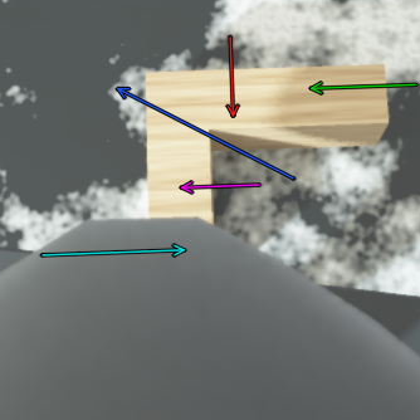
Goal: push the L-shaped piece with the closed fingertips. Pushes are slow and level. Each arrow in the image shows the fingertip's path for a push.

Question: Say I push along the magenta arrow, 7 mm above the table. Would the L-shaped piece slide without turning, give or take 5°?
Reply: No.
